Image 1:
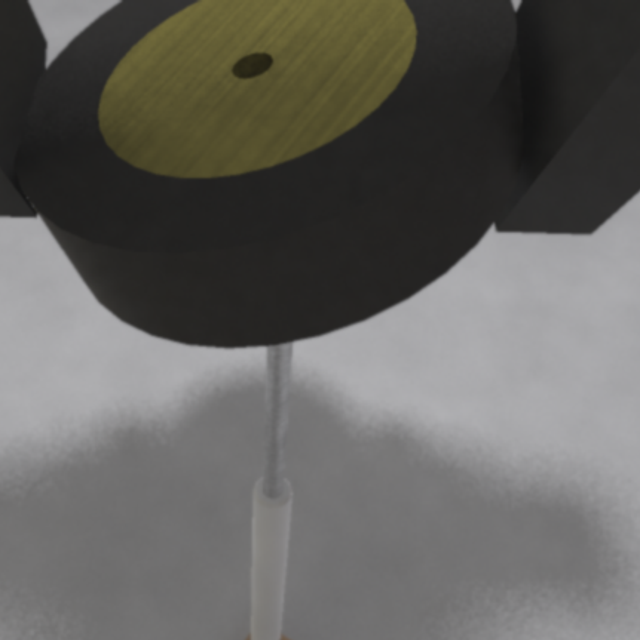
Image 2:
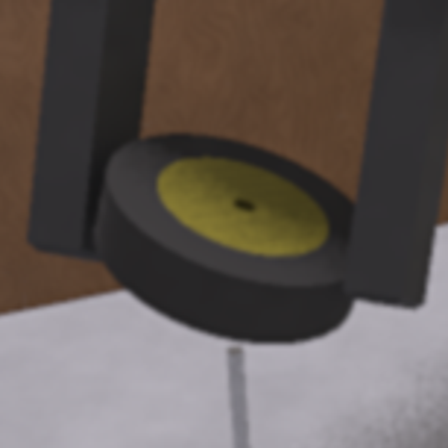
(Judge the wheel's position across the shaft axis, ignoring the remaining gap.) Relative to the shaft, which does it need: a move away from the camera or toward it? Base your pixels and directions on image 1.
toward

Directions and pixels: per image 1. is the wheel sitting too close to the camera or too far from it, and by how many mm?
too far from the camera, 1 mm

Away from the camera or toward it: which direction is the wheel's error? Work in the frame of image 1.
Away from the camera.

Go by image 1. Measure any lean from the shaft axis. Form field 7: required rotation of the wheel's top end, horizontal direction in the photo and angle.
Right, 18°

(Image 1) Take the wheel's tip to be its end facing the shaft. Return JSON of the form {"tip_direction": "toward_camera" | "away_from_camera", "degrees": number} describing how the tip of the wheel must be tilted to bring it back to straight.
{"tip_direction": "toward_camera", "degrees": 2}
